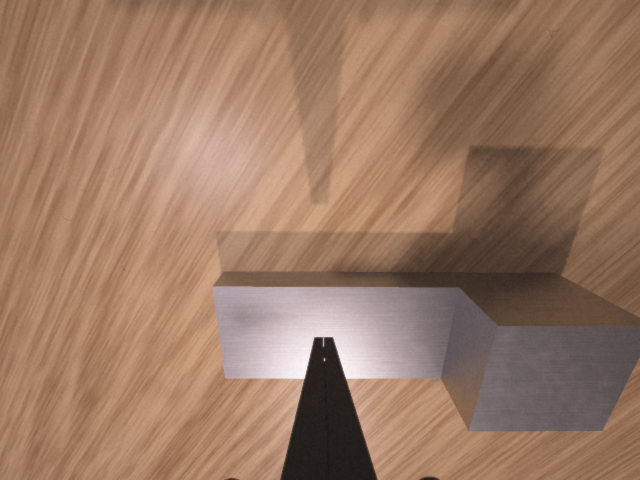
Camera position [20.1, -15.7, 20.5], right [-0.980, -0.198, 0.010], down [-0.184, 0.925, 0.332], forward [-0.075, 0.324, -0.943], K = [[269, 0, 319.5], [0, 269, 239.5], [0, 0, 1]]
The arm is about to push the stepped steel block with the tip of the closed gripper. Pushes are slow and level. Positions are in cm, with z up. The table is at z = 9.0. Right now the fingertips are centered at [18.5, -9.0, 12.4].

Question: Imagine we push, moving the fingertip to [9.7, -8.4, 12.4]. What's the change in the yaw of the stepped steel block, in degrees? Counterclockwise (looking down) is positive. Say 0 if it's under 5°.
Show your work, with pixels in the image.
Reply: The push goes from [323, 340] to [533, 388].
In the image, it goes mostly right.
The center of mass is at [436, 336]. Projected to the push's height, it's at [456, 368].
The push's line passes through the center of mass.
Pushing right, through the center of mass, slides it with almost no turn.
Answer: 0

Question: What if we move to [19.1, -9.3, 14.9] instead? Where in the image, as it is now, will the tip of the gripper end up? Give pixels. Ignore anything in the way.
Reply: [304, 392]
